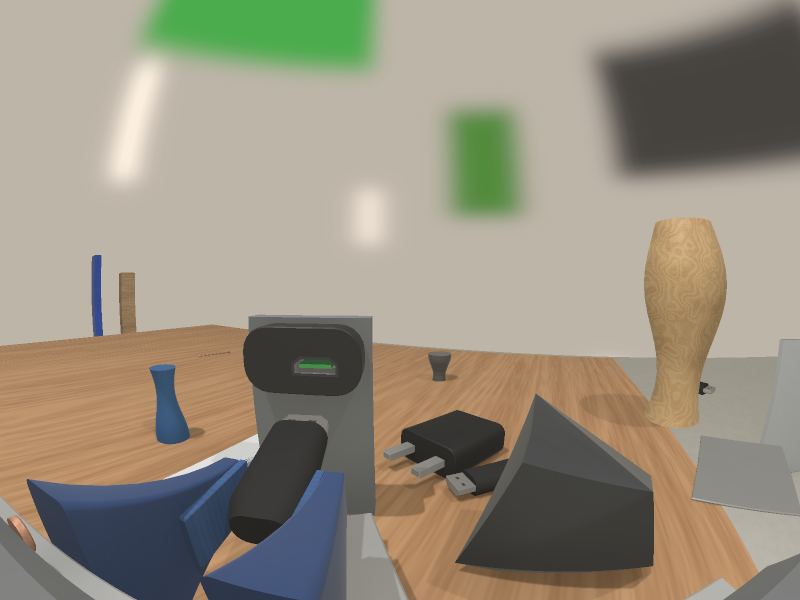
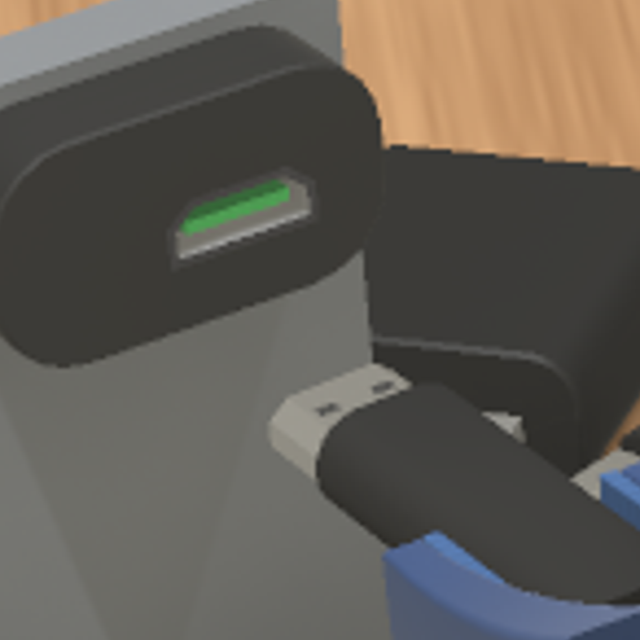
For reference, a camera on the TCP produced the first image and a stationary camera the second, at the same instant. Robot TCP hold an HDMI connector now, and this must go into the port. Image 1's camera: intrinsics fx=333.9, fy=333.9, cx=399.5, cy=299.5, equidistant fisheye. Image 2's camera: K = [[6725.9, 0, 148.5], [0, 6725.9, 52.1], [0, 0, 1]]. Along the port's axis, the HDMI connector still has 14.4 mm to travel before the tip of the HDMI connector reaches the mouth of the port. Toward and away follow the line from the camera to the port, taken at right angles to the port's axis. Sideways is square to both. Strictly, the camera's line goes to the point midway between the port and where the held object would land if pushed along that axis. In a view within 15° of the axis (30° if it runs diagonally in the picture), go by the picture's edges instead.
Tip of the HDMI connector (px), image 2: [330, 399]
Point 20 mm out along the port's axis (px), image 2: [349, 292]
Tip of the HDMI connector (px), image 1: [305, 421]
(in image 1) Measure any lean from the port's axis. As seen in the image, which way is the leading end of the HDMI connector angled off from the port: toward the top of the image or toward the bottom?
top
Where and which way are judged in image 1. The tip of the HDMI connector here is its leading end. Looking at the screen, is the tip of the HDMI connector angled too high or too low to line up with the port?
Too high
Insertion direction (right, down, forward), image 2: [-0.48, -0.34, 0.81]
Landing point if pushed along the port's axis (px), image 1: [316, 405]
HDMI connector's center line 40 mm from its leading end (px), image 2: [580, 591]
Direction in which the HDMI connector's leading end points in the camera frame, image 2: [-0.54, -0.39, 0.75]
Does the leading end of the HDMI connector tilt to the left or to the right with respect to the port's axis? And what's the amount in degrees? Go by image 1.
Left, 3°
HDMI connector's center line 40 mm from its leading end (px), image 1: [269, 507]
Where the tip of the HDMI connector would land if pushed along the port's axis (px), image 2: [254, 341]
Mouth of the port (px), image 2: [242, 214]
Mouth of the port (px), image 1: [314, 366]
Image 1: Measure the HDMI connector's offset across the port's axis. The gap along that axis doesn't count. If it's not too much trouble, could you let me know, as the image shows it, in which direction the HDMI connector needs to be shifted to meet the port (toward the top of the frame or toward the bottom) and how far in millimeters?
Toward the top of the frame, 13.6 mm
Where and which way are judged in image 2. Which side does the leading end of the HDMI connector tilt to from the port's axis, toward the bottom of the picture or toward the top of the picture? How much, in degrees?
0°
